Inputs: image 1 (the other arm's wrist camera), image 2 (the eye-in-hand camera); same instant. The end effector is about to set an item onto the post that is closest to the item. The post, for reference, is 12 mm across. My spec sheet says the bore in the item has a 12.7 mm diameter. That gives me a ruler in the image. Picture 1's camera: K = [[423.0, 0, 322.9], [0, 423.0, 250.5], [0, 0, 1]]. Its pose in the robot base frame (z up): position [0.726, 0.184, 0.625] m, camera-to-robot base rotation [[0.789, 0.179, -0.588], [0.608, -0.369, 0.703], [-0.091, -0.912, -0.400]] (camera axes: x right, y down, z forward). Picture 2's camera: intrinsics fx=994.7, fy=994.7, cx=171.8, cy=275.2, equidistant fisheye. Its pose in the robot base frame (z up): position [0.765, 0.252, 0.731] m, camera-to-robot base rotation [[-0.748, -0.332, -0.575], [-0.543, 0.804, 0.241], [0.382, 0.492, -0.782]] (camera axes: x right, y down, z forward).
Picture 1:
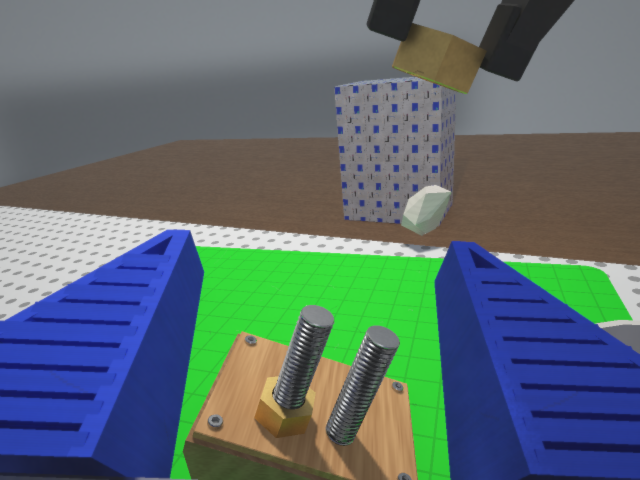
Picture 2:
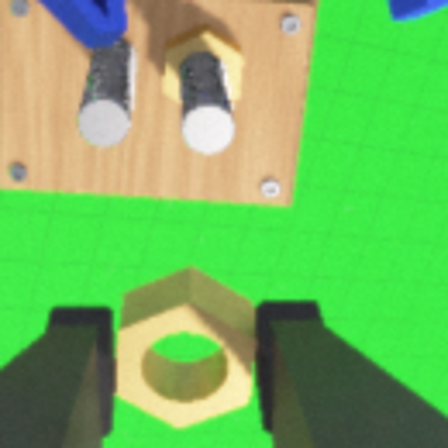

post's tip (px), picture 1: (318, 314)
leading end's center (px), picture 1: (427, 80)
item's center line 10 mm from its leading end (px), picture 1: (444, 39)
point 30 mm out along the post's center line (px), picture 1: (347, 235)
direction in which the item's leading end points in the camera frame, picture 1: [-0.32, 0.86, 0.40]
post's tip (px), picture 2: (208, 130)
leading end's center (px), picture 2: (185, 327)
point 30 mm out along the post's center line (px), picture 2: (213, 189)
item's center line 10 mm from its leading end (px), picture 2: (184, 367)
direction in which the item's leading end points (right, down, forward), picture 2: [0.02, -0.52, 0.85]
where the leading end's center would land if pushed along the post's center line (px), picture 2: (180, 131)
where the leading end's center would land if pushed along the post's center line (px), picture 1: (335, 318)

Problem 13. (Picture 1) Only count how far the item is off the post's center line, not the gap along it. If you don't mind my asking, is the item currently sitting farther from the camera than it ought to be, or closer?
farther

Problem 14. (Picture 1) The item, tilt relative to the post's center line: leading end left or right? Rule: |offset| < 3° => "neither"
neither
